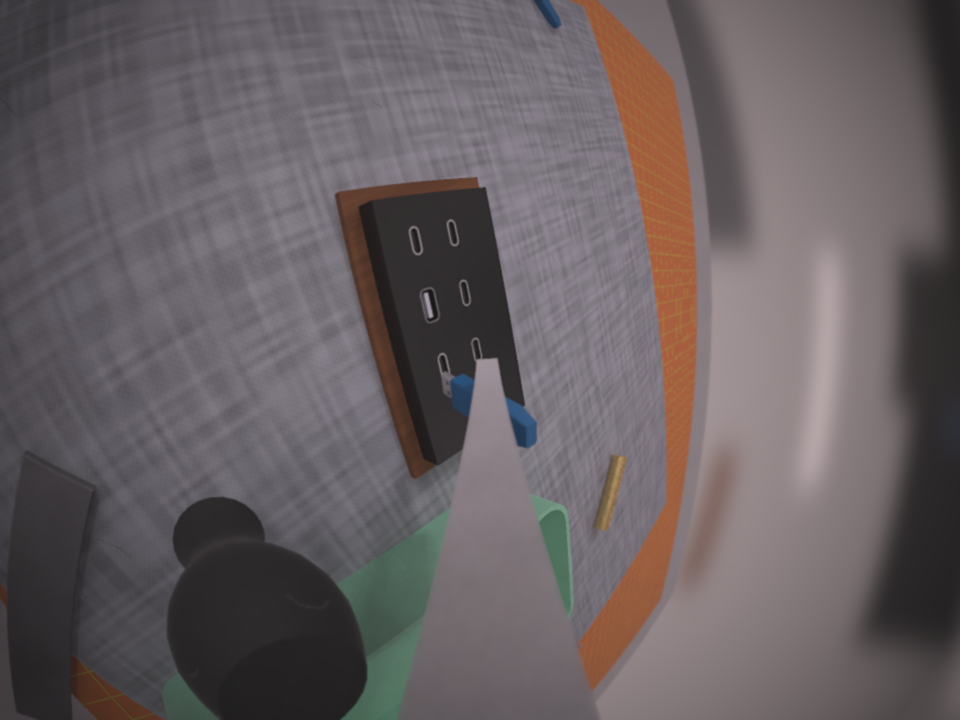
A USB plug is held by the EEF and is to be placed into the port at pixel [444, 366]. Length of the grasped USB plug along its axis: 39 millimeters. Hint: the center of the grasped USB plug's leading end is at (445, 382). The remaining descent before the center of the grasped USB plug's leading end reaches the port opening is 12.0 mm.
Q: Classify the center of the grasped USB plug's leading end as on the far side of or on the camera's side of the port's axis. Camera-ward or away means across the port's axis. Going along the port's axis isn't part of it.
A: camera's side
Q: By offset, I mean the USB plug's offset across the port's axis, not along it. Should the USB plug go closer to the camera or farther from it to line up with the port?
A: Farther
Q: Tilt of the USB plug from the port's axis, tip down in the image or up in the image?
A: up
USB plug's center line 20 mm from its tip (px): (484, 407)
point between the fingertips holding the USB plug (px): (490, 400)
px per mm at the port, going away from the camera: 2.1
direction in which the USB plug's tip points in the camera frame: [-0.63, -0.30, 0.72]
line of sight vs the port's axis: 40.6 deg
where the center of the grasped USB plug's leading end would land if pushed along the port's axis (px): (423, 378)
